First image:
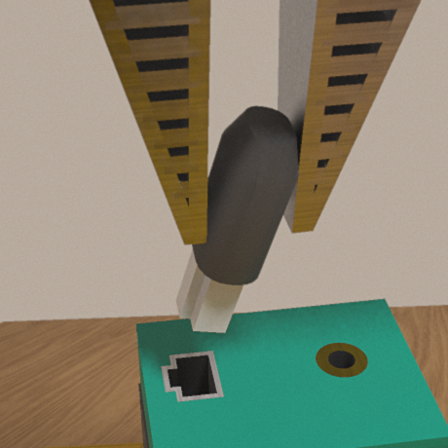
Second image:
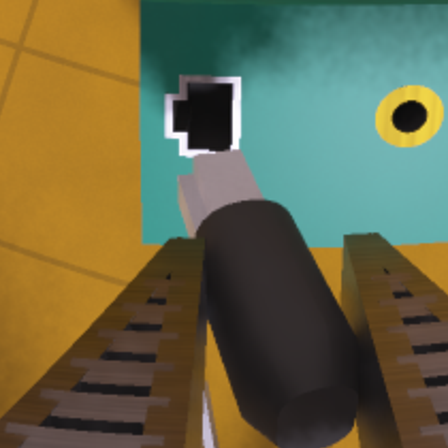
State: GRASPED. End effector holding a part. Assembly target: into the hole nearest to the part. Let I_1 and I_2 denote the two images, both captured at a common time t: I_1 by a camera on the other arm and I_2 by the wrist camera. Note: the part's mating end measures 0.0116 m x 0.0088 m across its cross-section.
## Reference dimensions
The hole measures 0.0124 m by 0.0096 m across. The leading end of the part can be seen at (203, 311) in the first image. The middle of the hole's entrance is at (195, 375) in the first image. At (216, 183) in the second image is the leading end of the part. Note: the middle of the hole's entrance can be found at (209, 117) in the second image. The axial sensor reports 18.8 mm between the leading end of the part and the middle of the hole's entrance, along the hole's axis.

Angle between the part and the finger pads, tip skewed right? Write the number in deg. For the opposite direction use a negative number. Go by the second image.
-14
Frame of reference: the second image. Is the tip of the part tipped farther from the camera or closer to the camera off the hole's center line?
Closer
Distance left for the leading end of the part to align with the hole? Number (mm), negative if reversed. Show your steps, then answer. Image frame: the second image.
Tip at (216, 183), hole at (209, 117)
Gap along the axis ≈ 18.8 mm
Pushed straight in, it lands at (219, 127)
Its miss has a component of 11.0 px right
Scale that way ≈ 6.27 px/mm
Offset = 11.0 / 6.27 = 1.8 mm
Final answer: 1.8
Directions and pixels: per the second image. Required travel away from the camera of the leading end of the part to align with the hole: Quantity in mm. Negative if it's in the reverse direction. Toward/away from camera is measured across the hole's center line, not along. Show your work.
The second image: tip at (216, 183), hole at (209, 117)
The first image: tip at (203, 311), hole at (195, 375)
Let g be the gap along the axis, d the offset away from the second image's camera, and s the offset to the right in the second image
s ≈ 1.8 mm
In the second image it looks 9.5 mm out along the axis: 0.42 g + 0.91 d - 0.01 s = 9.5
In the first image it looks 12.7 mm out along the axis: 0.73 g - 0.68 d + 0.05 s = 12.7
Solving: g = 18.9 mm, d = 1.7 mm
Final answer: -1.7
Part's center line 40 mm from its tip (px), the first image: (263, 144)
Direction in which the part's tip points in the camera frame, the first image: [-0.26, 0.69, 0.68]
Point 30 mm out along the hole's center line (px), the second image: (201, 213)
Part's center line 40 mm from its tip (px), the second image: (305, 394)
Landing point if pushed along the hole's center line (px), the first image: (204, 380)
